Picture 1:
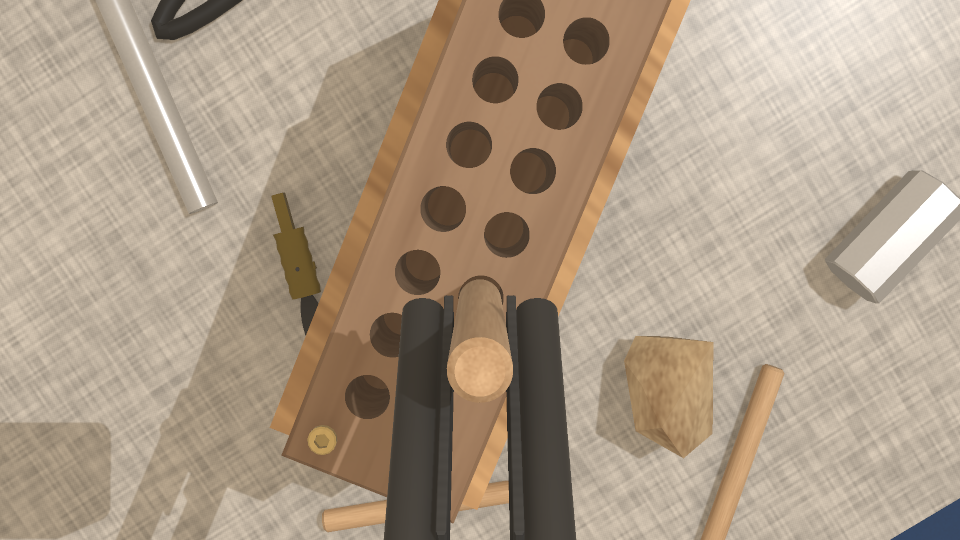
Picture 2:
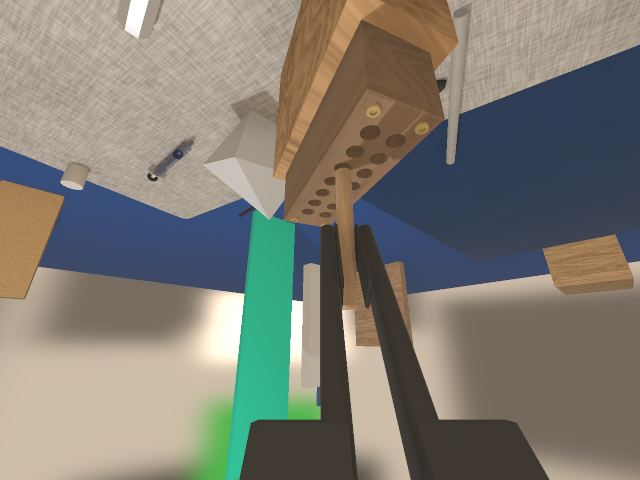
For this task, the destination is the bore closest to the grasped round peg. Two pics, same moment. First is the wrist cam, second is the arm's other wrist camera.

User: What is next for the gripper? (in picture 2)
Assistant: It's lined up and straight, so slide it straight in.
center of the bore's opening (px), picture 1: [480, 298]
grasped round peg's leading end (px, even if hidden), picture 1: [479, 299]
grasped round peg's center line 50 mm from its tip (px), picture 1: [479, 355]
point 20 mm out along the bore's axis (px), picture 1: [481, 314]
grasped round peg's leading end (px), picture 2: [343, 171]
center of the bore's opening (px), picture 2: [342, 167]
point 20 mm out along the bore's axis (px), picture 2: [344, 208]
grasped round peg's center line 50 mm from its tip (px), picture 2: [347, 284]
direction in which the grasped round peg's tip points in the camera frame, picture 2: [0.00, -0.93, 0.37]
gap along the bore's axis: 1.7 mm
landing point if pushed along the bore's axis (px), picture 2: [343, 167]
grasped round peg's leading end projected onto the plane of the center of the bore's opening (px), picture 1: [479, 298]
